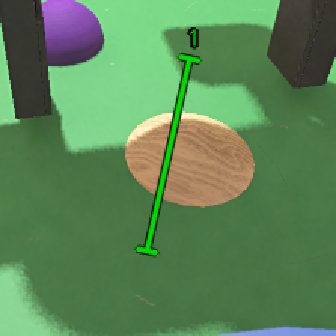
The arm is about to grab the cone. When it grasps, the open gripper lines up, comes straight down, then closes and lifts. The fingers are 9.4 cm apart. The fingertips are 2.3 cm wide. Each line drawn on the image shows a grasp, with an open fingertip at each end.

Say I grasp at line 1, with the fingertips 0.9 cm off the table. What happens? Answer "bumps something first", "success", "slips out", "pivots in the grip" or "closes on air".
slips out
